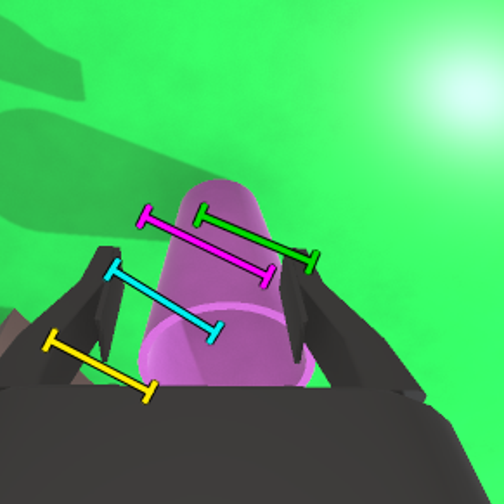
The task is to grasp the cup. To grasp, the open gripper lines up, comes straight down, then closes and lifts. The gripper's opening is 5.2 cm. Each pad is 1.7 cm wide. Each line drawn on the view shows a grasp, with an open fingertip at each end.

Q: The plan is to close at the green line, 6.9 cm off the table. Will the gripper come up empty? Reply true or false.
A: true
